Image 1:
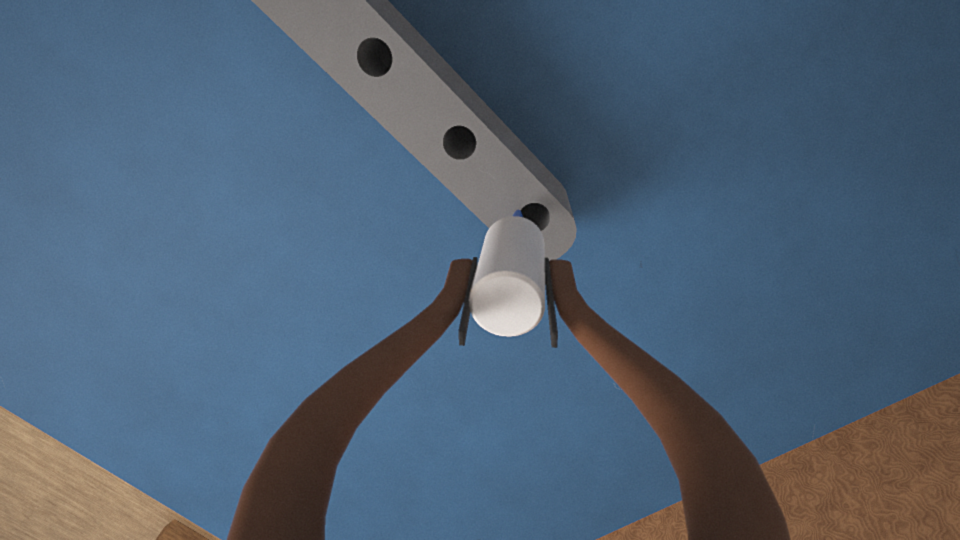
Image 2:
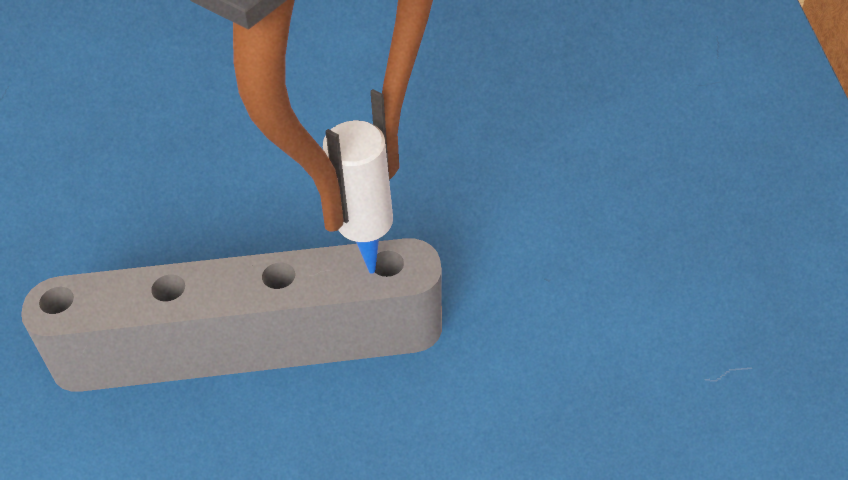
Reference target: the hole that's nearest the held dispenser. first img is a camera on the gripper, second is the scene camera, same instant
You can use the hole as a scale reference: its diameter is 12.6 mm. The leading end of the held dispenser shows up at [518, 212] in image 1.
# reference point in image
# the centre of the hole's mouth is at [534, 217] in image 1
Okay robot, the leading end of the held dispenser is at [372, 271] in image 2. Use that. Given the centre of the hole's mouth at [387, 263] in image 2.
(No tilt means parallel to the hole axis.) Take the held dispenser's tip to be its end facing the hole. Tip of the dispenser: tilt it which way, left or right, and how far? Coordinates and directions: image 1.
2° to the left
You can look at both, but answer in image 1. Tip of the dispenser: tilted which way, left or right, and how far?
2° to the right
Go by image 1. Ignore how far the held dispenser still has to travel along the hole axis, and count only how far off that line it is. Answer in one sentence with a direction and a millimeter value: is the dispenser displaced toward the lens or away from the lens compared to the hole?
It is displaced 2.7 mm toward the lens.
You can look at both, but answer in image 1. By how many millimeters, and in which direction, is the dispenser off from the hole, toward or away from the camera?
2.7 mm toward the camera
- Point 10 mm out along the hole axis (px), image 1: [534, 227]
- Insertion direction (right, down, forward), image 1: [0.07, -0.46, 0.89]
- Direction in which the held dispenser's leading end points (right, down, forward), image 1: [0.11, -0.46, 0.88]
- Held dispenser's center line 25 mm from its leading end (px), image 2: [366, 229]
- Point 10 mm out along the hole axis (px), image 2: [386, 246]
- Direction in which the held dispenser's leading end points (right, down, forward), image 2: [0.04, 0.61, 0.79]
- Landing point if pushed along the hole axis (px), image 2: [372, 271]
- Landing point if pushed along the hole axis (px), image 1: [518, 212]
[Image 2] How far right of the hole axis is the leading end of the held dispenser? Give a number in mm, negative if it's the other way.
-6.0
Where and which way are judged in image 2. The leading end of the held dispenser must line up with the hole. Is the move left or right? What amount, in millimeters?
6.0 mm right
